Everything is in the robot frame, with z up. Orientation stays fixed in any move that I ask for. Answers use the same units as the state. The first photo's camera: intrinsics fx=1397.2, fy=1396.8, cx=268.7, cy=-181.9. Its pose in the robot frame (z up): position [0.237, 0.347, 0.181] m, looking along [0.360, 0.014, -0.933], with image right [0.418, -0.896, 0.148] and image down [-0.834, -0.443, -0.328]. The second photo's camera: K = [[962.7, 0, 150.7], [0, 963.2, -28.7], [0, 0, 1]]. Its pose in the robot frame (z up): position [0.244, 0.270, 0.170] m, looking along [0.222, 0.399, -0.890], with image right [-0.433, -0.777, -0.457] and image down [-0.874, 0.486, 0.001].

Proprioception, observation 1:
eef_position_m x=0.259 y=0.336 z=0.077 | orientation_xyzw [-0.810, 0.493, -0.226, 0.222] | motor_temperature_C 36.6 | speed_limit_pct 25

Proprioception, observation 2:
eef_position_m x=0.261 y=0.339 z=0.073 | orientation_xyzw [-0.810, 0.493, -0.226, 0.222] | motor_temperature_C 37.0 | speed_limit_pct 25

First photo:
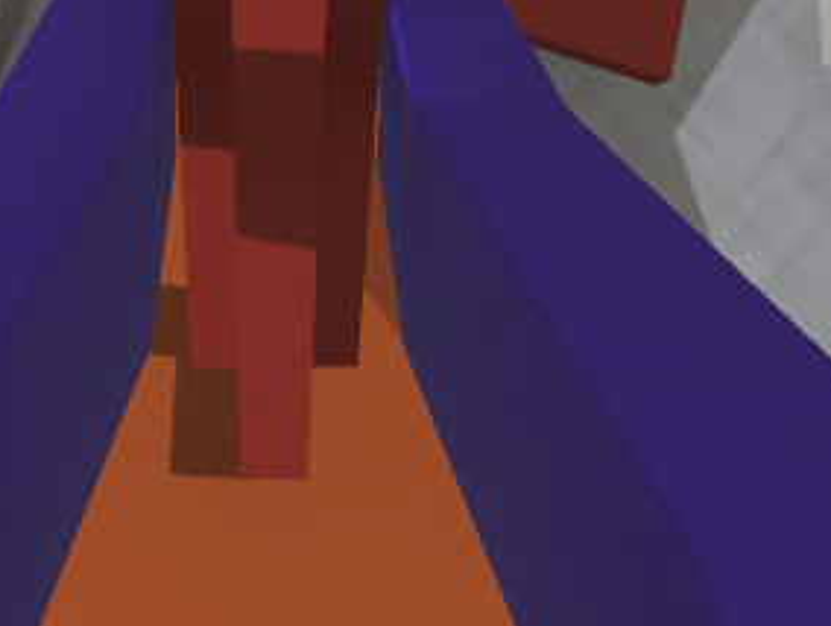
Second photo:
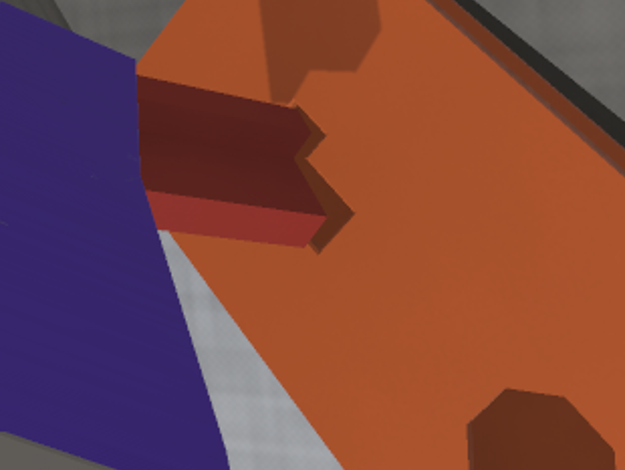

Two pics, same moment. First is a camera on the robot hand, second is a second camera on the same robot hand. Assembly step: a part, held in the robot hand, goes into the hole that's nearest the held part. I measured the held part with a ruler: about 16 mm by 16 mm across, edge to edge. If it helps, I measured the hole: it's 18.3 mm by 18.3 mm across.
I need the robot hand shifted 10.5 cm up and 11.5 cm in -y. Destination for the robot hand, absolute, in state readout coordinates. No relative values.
x=0.261 y=0.224 z=0.178
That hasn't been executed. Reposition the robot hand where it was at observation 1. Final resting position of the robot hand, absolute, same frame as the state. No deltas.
x=0.259 y=0.336 z=0.077
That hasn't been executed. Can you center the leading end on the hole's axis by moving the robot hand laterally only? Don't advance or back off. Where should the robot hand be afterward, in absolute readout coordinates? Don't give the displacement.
x=0.263 y=0.344 z=0.072
